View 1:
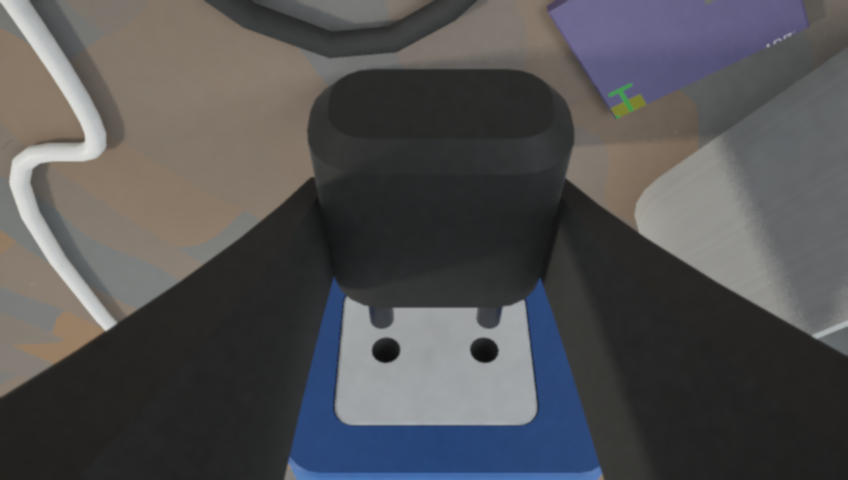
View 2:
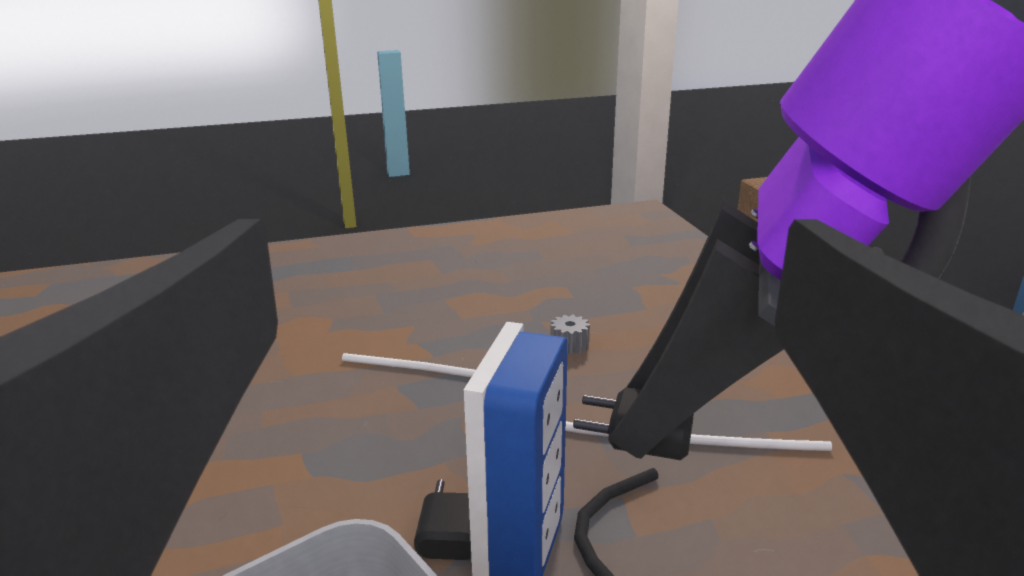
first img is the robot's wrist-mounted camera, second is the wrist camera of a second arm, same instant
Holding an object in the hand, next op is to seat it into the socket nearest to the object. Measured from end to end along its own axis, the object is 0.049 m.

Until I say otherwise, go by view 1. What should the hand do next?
It's lined up and straight, so push it straight in.
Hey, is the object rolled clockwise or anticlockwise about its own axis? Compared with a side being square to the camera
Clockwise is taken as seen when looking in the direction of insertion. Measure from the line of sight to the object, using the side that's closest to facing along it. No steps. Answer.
Anticlockwise
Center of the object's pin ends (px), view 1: (435, 319)
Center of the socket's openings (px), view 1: (435, 350)
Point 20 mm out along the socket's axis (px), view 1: (436, 293)
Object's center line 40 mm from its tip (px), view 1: (439, 159)
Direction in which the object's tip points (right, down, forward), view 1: [0.00, 0.62, 0.79]
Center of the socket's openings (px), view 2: (553, 407)
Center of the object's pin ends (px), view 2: (578, 411)
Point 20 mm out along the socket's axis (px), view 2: (597, 414)
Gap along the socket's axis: 11.3 mm
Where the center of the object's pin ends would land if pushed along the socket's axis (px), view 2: (553, 407)
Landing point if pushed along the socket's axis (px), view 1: (434, 349)
